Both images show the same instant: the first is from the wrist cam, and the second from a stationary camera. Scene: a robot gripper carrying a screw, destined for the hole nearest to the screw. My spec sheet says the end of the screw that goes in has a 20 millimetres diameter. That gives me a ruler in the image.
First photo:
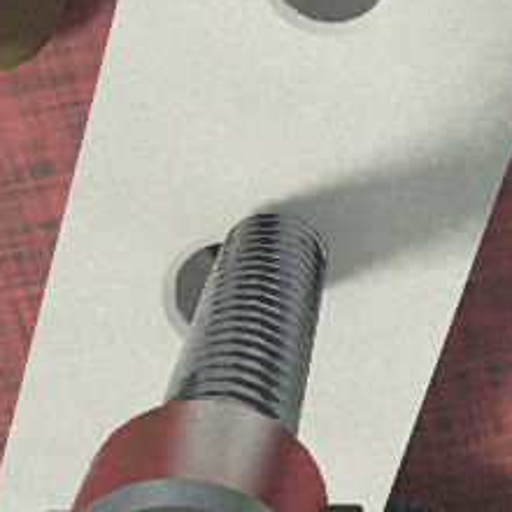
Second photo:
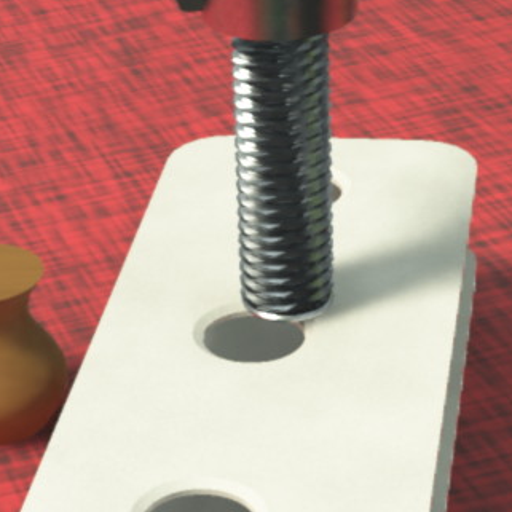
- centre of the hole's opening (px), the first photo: (230, 297)
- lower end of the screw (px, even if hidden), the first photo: (274, 257)
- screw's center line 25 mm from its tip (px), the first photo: (254, 331)
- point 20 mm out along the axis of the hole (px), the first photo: (209, 357)
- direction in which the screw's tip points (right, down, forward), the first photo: [-0.02, -0.28, 0.96]
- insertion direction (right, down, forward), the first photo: [-0.01, -0.28, 0.96]
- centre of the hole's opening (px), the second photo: (253, 330)
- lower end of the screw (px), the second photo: (287, 300)
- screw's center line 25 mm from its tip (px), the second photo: (284, 196)
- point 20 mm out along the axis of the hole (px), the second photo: (249, 246)
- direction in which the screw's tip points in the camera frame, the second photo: [0.09, 0.89, 0.44]
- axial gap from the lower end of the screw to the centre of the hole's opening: 1.2 mm
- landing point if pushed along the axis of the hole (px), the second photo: (287, 305)
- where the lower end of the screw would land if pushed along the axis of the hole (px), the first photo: (275, 254)

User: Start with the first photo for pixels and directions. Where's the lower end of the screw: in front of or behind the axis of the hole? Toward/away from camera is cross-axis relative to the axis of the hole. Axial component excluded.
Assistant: in front
